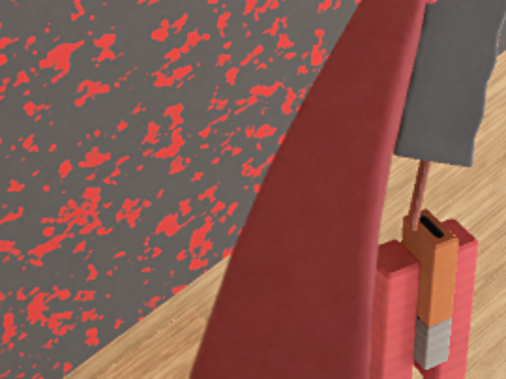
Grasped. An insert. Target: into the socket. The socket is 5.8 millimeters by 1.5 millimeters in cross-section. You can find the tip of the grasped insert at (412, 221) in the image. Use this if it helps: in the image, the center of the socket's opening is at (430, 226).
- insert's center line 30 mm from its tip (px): (450, 43)
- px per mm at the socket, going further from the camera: 4.0
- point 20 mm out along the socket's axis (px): (439, 115)
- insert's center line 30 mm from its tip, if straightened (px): (424, 47)
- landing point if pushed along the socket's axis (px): (411, 236)
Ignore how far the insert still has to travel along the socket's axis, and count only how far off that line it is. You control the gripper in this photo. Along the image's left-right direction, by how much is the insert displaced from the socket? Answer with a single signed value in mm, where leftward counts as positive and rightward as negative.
+2.9 mm
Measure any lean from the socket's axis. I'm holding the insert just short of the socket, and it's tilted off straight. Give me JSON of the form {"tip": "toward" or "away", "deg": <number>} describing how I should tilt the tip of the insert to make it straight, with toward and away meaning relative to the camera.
{"tip": "away", "deg": 5}
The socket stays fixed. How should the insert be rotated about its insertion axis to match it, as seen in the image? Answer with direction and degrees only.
counterclockwise 31 degrees
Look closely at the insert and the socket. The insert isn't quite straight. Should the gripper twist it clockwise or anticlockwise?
anticlockwise
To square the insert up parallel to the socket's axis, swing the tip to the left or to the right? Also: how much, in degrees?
right, 7°
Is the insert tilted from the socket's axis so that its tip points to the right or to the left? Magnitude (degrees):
left, 7°
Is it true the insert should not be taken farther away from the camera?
No
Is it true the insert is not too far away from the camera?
Yes
